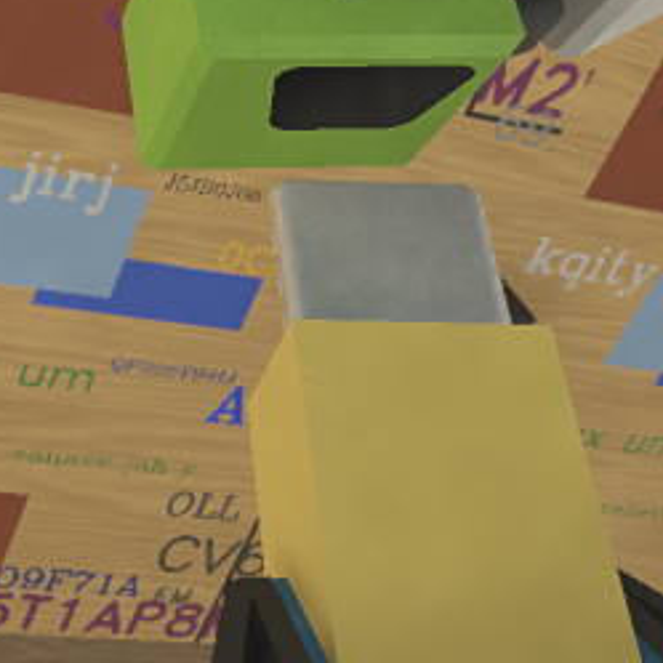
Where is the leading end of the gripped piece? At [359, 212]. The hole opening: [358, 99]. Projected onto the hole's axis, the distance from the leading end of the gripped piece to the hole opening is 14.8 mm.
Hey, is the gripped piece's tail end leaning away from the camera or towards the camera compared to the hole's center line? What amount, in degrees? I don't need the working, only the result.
Towards, 7°

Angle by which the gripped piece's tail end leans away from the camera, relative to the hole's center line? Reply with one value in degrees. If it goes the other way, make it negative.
-7

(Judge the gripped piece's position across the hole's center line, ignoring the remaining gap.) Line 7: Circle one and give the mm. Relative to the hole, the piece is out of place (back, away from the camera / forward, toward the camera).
Forward, toward the camera, 4.2 mm

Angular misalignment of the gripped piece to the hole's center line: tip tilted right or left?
Right

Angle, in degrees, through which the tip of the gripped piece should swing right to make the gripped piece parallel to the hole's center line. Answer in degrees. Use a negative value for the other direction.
-3

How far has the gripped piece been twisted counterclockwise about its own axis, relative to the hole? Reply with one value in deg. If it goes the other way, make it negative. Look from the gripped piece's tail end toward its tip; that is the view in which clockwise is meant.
5

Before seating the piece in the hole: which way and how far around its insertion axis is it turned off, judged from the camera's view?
counterclockwise 5°
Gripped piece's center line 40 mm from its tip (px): [434, 636]
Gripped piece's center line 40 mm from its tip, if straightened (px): [458, 639]
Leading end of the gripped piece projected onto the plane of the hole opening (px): [330, 88]
